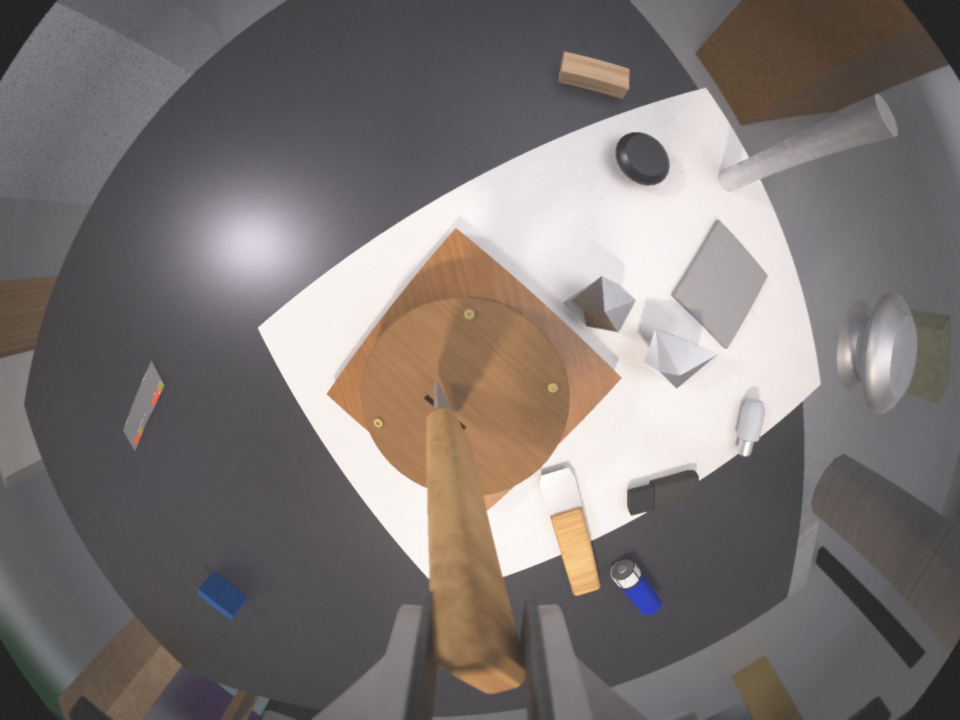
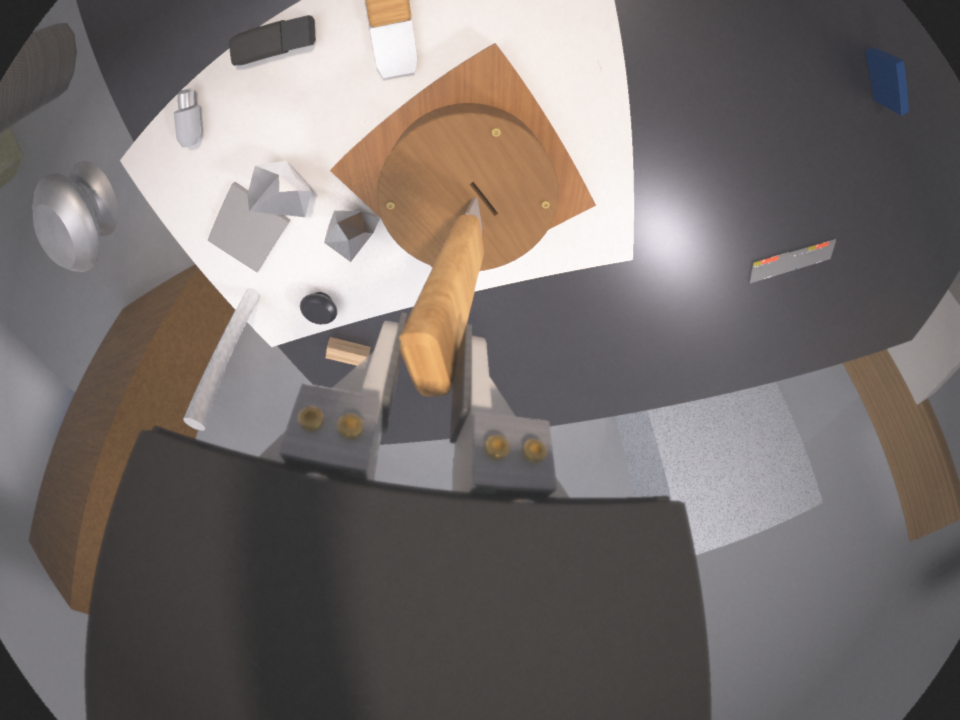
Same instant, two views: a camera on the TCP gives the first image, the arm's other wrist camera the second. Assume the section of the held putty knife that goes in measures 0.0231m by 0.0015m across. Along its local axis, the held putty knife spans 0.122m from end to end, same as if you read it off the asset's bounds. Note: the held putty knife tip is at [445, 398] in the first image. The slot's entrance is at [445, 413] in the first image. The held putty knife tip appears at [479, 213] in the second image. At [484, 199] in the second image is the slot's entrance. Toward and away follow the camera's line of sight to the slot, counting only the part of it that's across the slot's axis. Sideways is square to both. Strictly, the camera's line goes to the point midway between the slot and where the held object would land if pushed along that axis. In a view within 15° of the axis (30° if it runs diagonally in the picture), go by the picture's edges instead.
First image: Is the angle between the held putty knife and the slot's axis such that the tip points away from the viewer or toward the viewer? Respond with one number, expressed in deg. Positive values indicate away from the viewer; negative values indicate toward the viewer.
-1

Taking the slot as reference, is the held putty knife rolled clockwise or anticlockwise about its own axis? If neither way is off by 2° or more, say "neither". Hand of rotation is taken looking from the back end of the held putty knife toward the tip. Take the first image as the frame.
Clockwise

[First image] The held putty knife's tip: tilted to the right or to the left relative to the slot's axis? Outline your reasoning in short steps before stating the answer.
Tip at [445, 398]
50 mm back along its center line: [452, 458]
If it were straight, that would be at [422, 443]
The difference has a component of 34.0 px to the right
At about 3.12 px/mm, that's 34.0 / 3.12 = 10.9 mm
Its back end leans asin(10.9 / 50) = 13° that way, so its tip points to the left
So: Left

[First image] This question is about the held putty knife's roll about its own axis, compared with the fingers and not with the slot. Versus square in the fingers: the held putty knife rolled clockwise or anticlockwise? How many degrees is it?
Anticlockwise, 23°

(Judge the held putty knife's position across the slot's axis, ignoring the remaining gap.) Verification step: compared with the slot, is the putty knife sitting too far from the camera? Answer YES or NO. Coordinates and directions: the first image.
NO

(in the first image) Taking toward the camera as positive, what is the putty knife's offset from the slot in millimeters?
7.7 mm
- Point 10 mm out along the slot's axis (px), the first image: [441, 420]
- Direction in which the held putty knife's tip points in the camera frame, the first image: [-0.14, -0.29, 0.95]
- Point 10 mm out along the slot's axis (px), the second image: [485, 207]
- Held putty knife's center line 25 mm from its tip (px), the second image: [473, 230]
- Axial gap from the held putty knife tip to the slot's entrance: 2.7 mm
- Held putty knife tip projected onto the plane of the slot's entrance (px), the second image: [479, 211]
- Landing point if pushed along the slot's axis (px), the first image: [446, 396]

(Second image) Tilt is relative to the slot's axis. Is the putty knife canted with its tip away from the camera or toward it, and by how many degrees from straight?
Tip away from the camera, 10°

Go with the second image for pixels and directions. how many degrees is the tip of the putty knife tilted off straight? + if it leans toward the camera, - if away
-10°
